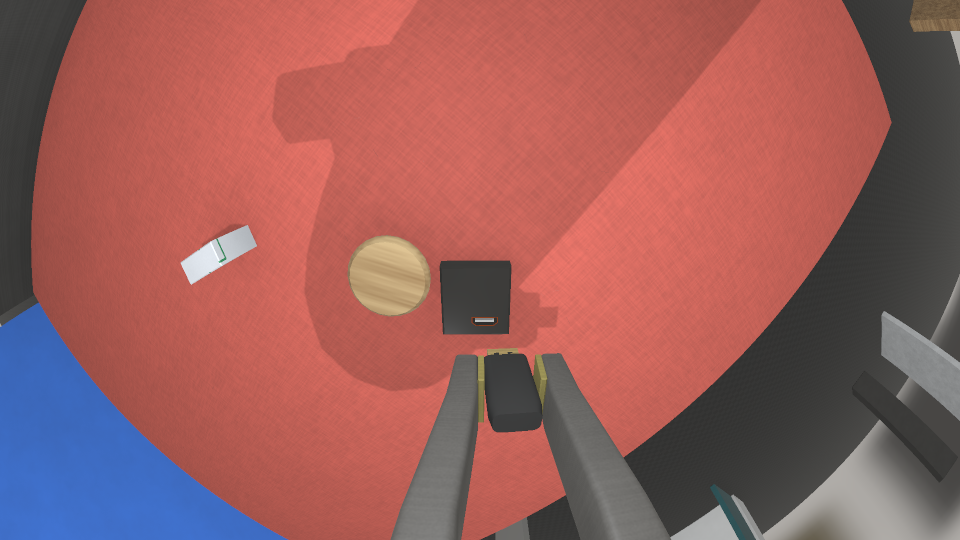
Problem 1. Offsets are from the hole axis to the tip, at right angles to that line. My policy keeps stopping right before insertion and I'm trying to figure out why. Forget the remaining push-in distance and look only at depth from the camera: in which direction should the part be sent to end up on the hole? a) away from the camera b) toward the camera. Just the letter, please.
a

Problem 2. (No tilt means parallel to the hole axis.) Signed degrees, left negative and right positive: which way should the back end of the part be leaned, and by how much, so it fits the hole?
-2°

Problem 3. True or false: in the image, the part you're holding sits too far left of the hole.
False
